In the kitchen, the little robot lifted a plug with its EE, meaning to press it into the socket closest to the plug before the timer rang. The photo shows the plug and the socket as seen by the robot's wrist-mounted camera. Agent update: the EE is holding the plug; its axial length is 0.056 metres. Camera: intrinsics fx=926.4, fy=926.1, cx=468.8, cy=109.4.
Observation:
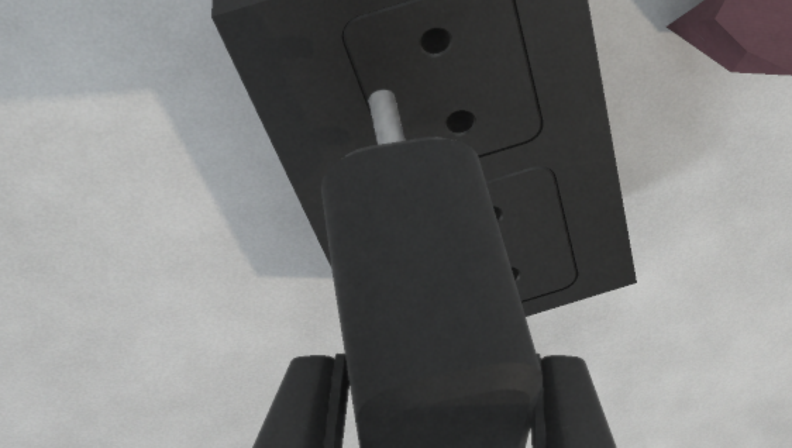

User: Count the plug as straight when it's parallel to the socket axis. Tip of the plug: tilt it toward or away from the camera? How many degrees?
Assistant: Away, 14.2°

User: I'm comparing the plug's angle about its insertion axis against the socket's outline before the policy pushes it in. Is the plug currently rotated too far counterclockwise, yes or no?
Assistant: No.

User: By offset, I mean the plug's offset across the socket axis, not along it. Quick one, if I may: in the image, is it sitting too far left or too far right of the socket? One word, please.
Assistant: left
